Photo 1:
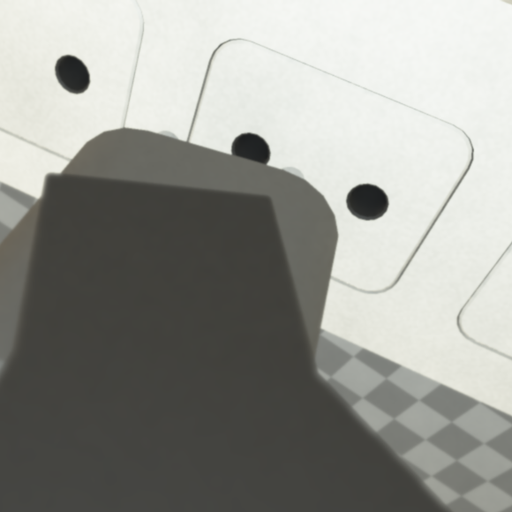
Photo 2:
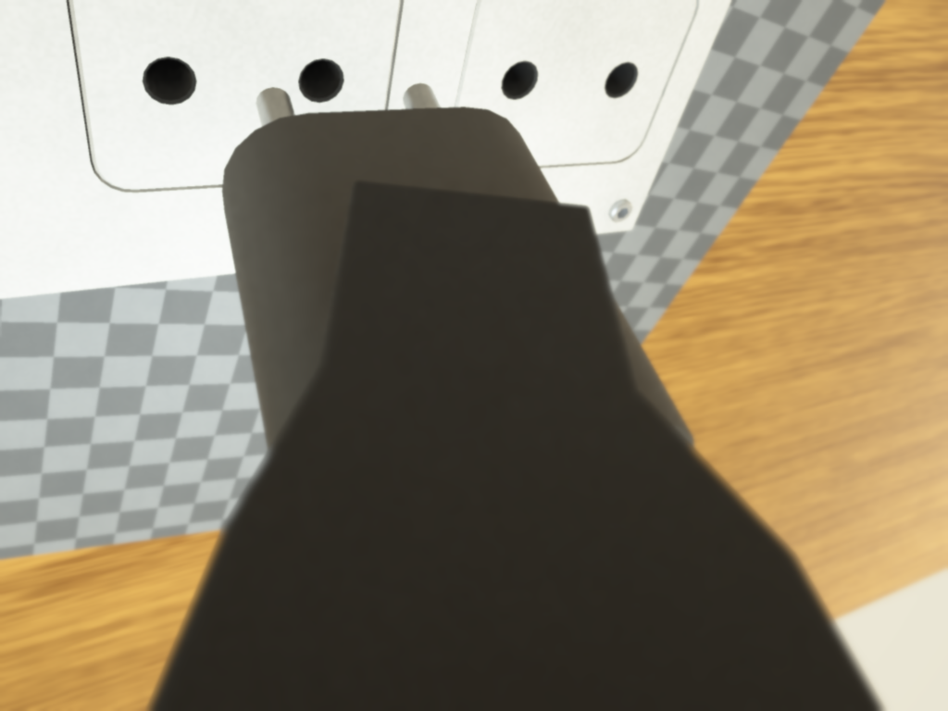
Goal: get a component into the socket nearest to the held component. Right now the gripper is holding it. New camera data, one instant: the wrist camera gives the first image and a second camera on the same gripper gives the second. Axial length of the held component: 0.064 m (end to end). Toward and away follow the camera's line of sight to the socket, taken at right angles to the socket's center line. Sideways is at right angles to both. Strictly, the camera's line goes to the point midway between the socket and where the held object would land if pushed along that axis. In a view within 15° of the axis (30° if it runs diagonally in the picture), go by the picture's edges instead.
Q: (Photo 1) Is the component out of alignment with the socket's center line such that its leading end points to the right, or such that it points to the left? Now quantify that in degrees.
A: left, 4.9°

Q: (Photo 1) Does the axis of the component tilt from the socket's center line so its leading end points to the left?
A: yes

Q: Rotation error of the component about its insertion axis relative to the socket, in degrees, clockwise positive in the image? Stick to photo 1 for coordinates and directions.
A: -4.8

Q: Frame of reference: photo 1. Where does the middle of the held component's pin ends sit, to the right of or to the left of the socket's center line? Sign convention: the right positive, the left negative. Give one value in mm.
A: -11.4

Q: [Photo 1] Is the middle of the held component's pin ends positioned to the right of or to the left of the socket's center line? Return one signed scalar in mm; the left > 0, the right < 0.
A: +11.4

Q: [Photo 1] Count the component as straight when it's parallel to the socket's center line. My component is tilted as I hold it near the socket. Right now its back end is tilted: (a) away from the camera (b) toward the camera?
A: b

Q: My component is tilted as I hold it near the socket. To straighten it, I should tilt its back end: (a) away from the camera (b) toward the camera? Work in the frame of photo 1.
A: a
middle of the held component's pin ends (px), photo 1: (228, 160)
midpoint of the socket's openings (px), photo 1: (308, 176)
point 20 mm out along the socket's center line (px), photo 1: (270, 249)
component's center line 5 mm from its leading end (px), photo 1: (220, 176)
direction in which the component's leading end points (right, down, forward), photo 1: [0.28, -0.62, 0.74]
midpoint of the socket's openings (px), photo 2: (248, 81)
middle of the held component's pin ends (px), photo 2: (347, 97)
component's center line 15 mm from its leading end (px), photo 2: (374, 169)
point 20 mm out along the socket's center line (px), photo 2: (291, 168)
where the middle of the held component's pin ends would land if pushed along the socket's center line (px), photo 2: (336, 80)
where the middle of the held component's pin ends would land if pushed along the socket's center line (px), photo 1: (238, 146)

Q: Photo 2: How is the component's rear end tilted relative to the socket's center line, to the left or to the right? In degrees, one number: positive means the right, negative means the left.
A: -7.1

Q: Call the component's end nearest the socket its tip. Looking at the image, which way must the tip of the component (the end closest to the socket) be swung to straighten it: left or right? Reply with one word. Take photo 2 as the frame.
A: left
